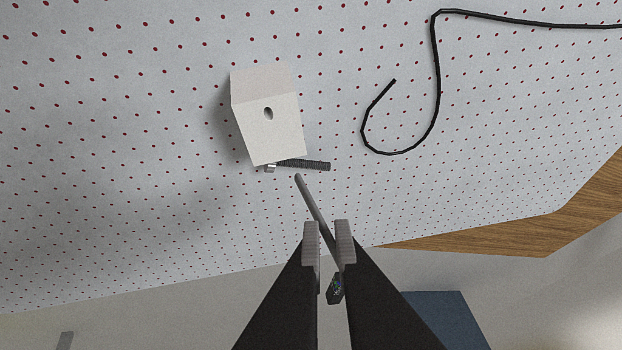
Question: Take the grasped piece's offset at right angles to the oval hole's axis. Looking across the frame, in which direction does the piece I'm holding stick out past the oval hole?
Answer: To the right.

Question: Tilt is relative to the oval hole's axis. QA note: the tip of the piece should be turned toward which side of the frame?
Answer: Right

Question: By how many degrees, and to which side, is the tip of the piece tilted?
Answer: 11° to the left

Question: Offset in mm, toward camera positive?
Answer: -13.2 mm

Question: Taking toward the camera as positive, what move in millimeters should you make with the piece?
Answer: 13.2 mm
